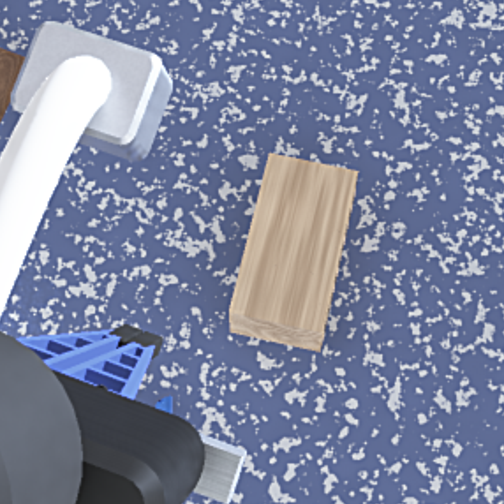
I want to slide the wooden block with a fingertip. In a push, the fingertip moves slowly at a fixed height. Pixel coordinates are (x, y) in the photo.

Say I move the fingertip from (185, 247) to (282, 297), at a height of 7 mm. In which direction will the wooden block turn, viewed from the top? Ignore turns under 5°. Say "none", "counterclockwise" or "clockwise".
counterclockwise

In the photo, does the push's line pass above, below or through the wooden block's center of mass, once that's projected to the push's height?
Below it

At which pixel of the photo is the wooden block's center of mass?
(294, 251)
